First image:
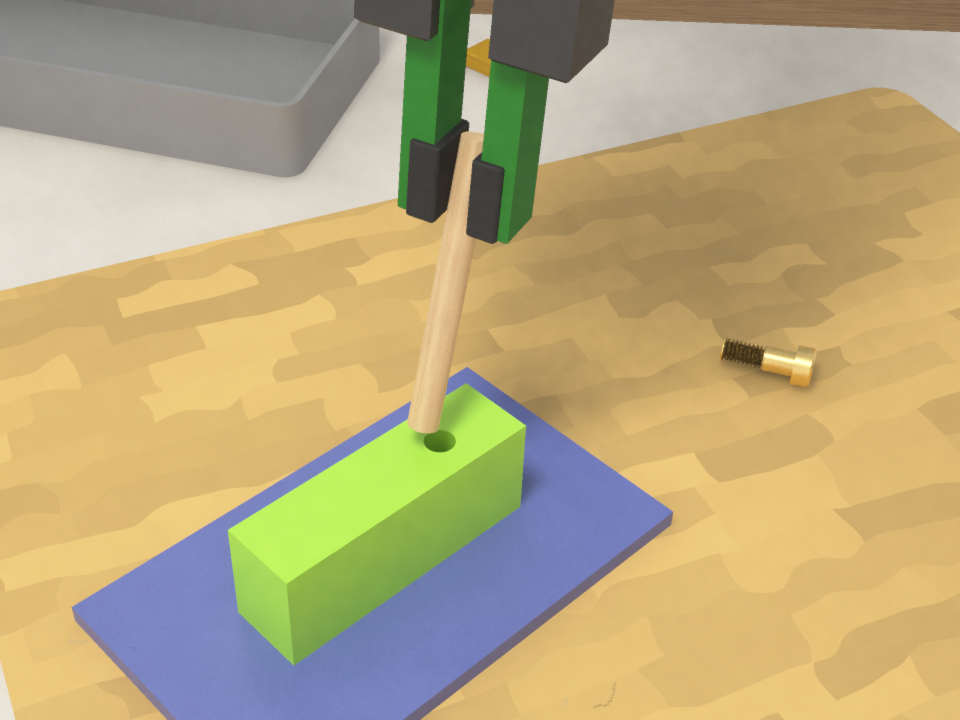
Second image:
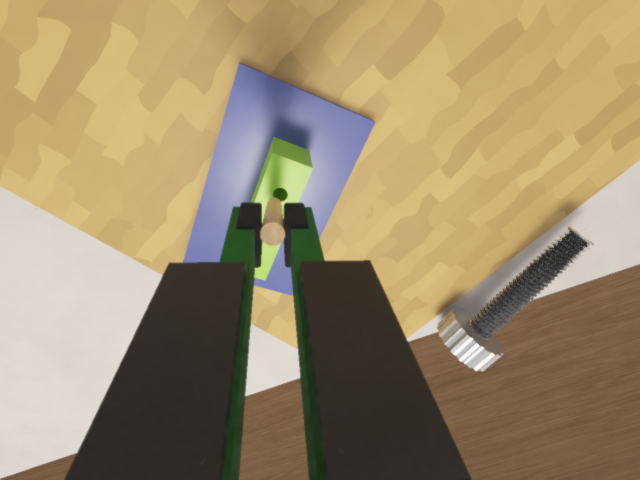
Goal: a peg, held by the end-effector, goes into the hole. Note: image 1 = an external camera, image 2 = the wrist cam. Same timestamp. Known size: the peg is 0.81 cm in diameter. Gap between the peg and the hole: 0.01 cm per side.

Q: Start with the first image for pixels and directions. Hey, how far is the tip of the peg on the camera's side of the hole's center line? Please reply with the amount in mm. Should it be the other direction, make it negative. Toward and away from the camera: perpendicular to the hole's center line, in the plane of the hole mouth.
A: 1.3

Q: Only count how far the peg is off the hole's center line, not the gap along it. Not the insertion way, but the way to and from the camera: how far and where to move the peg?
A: 1.3 mm farther from the camera
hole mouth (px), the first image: (439, 441)

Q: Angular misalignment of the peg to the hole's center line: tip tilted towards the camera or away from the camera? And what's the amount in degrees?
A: towards, 15.9°

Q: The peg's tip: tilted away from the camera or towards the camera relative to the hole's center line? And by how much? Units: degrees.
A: towards, 15.9°
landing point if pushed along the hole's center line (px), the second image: (274, 199)
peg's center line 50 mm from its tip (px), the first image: (458, 241)
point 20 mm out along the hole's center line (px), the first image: (440, 382)
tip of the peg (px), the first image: (423, 425)
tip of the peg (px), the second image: (274, 205)
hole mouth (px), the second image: (280, 194)

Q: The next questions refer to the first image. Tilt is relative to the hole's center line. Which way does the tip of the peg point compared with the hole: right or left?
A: Left

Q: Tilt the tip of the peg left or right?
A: Right
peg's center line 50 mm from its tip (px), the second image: (273, 221)
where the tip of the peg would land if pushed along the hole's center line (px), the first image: (422, 444)
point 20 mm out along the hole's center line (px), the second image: (279, 211)
